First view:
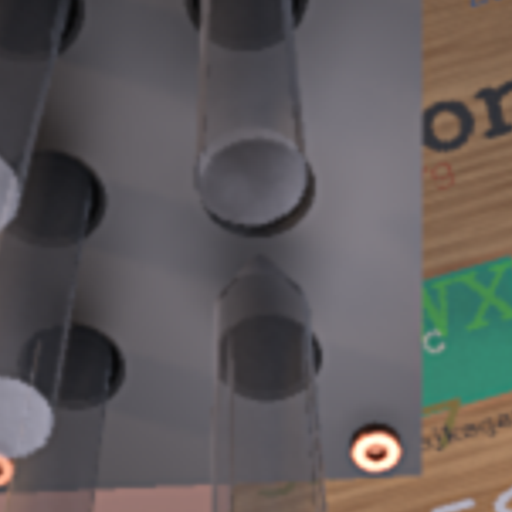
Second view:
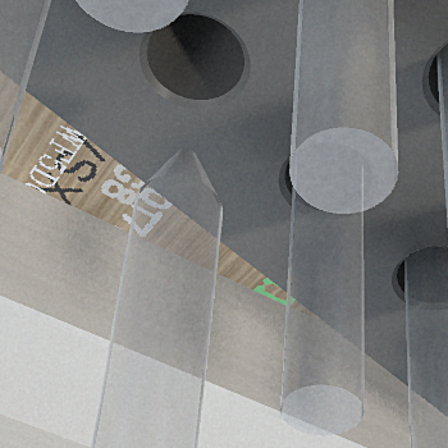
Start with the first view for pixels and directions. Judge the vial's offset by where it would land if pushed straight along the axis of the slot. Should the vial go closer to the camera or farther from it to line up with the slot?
Farther
